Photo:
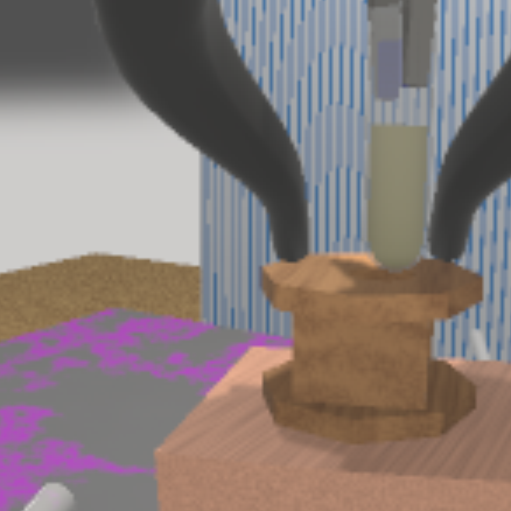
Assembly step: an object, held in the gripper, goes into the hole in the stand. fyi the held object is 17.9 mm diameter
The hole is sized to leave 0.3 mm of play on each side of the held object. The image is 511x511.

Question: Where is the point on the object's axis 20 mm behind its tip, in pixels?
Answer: (397, 196)

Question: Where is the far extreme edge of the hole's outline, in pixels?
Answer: (382, 267)

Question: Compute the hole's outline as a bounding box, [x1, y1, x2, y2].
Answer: [347, 267, 415, 280]

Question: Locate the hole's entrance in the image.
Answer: (381, 273)

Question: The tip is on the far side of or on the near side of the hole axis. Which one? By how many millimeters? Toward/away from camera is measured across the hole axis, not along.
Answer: Can't tell exactly from this view: probably between 16.0 mm to the near side and 4.0 mm to the far side. A closer look or another angle would help.

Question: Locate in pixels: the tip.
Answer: (394, 270)

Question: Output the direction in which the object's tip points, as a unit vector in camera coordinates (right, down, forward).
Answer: [-0.03, 0.98, 0.18]

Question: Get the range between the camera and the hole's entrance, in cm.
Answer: 21.1 cm

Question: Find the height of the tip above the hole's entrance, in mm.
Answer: 1.1

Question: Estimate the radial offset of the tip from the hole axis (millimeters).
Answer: 3.4
